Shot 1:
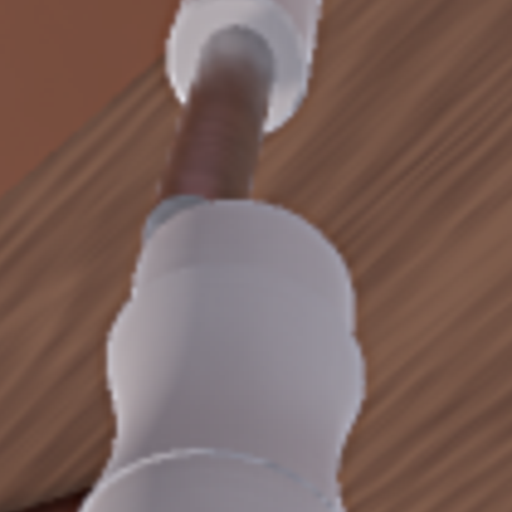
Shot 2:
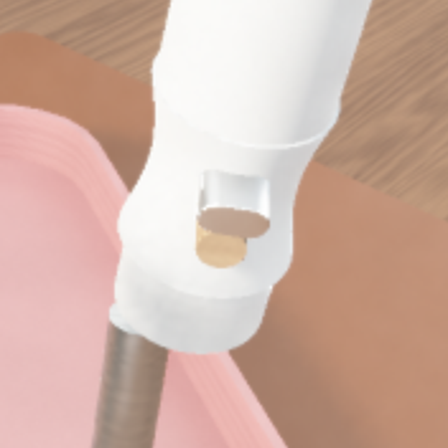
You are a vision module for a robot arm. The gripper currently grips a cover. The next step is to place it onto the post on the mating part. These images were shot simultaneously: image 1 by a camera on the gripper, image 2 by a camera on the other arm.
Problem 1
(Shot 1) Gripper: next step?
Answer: Tilt the cover's back end 3° left and 11° towards the camera, pivoting on its leading end. Move the cover 4.7 mm left and 1.3 mm towards the camera. Then push it straight on.
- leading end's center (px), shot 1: (244, 296)
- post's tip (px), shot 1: (191, 242)
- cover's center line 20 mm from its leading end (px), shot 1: (226, 470)
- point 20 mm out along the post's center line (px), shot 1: (161, 359)
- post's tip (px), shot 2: (141, 316)
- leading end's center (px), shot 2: (188, 300)
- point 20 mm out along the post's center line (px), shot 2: (166, 157)
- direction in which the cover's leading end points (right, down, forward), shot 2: [-0.23, 0.74, 0.63]
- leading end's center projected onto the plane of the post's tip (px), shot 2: (183, 328)
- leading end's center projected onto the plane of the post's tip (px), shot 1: (248, 276)
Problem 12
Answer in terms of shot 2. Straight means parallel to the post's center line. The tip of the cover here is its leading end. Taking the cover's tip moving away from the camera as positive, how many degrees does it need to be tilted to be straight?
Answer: -10°
